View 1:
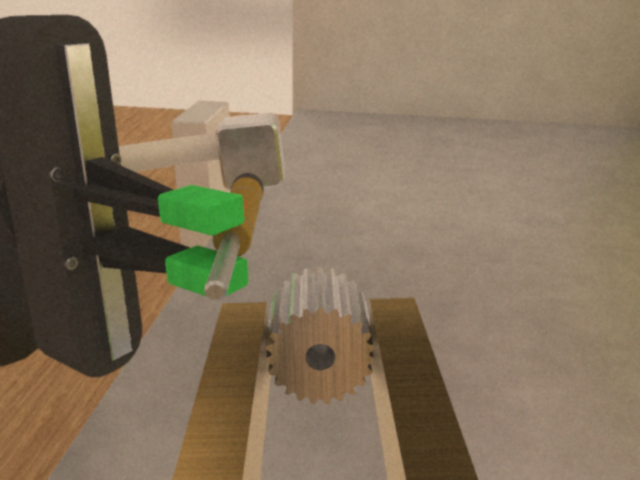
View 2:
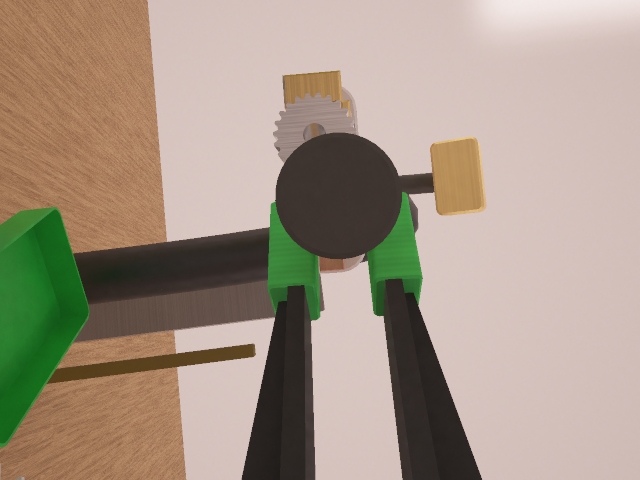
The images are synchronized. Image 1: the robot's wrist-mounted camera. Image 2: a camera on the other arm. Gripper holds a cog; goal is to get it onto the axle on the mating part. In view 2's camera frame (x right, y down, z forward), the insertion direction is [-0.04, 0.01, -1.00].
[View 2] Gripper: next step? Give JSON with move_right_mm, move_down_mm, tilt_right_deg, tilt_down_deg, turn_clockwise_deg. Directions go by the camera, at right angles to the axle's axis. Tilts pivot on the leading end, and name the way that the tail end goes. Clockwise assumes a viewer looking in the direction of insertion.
{"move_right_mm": 7.9, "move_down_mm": 27.0, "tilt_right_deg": 0, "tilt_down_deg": 0, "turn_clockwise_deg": 0}
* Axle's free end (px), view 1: [215, 292]
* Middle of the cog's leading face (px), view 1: [318, 311]
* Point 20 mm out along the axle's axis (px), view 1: [204, 327]
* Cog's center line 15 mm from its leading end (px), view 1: [319, 338]
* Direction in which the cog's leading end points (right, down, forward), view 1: [0.00, -0.34, 0.94]
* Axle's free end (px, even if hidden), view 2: [340, 222]
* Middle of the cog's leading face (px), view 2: [314, 134]
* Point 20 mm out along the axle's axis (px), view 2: [340, 223]
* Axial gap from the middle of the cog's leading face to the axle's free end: 1.6 mm
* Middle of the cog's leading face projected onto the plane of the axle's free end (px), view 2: [314, 133]
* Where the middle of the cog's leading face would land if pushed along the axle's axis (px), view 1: [318, 309]
